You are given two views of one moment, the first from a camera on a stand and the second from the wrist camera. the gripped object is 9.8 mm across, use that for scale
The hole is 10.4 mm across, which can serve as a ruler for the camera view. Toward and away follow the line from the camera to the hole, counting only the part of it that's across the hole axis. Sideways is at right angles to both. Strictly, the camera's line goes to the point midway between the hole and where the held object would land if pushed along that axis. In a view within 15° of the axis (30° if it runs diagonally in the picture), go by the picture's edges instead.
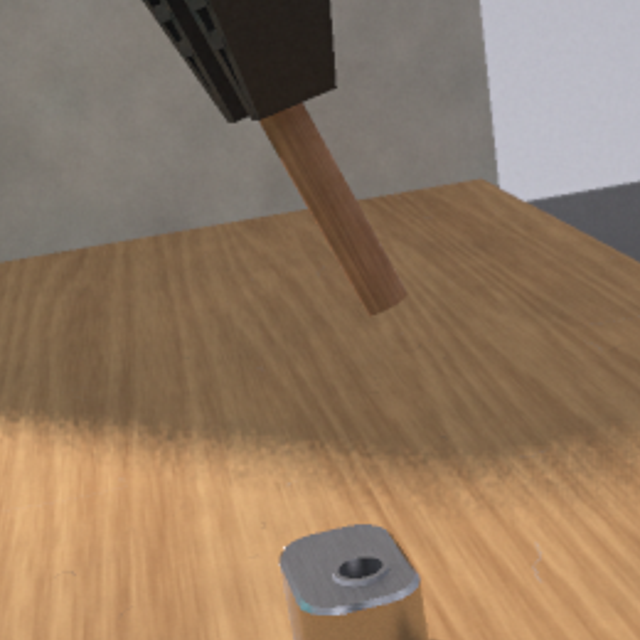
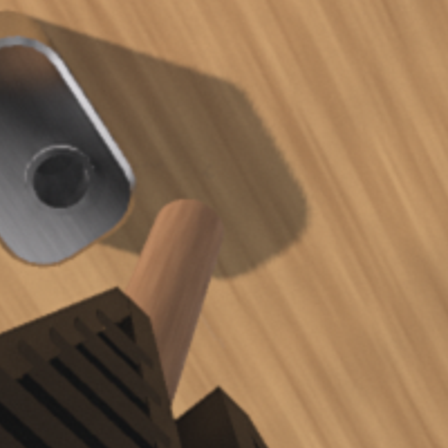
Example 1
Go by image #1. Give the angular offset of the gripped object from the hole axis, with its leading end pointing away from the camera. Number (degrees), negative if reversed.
-2

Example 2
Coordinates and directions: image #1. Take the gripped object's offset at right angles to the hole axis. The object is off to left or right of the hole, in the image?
Right

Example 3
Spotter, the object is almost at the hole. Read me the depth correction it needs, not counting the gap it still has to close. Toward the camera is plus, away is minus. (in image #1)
+4.9 mm

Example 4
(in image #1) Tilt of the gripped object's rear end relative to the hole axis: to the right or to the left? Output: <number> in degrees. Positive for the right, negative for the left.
-21

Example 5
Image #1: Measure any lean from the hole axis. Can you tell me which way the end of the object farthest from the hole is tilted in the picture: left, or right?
Left
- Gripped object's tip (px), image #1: (387, 303)
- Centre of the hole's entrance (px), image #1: (360, 567)
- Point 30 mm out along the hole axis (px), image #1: (341, 447)
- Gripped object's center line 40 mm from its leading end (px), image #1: (295, 139)
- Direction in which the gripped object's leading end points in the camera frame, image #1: [0.48, 0.82, 0.32]
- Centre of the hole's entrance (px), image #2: (60, 181)
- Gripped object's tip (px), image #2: (188, 231)
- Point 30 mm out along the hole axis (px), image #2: (79, 233)
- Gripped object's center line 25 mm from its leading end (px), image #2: (158, 315)
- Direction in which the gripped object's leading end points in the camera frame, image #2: [0.17, -0.47, 0.87]
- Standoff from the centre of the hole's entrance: 0.0598 m
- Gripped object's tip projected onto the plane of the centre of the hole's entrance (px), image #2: (125, 127)
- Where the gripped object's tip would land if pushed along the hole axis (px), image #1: (421, 548)

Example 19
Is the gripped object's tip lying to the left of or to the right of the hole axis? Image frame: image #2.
Right

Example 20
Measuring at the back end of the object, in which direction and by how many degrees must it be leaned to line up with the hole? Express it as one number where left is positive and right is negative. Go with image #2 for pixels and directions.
-21°

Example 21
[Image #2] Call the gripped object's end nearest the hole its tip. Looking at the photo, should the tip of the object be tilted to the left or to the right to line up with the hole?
To the left.
